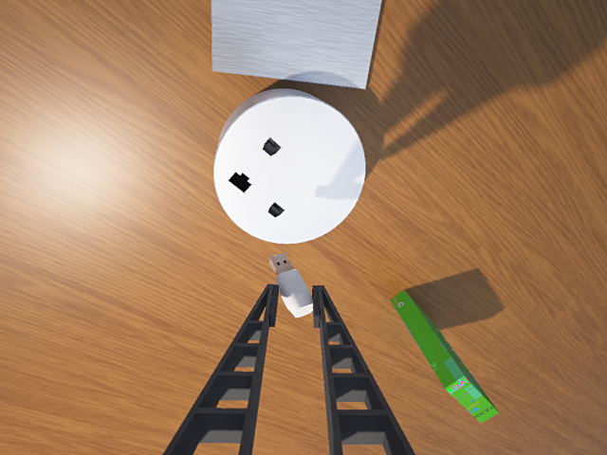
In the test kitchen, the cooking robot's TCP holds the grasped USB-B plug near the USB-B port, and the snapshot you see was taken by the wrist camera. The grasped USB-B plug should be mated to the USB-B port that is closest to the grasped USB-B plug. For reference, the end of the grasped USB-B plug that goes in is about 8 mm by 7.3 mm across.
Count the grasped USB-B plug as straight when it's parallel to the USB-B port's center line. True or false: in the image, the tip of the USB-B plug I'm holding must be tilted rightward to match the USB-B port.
True
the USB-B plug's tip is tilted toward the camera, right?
yes
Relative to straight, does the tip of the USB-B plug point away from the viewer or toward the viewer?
toward
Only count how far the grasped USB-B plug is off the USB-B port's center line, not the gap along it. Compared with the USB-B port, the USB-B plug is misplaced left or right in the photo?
Left
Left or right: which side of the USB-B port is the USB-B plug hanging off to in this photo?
left
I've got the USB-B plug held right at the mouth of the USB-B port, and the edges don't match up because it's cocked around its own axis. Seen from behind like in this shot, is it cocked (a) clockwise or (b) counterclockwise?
b
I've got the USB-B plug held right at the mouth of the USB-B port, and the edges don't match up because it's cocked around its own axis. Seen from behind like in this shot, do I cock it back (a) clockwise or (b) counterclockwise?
a
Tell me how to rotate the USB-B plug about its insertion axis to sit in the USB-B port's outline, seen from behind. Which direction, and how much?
Clockwise, 42.0 degrees
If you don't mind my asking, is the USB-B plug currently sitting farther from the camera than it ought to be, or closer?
farther
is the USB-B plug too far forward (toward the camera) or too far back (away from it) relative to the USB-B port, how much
too far back, 2.5 mm
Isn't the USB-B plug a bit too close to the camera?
No
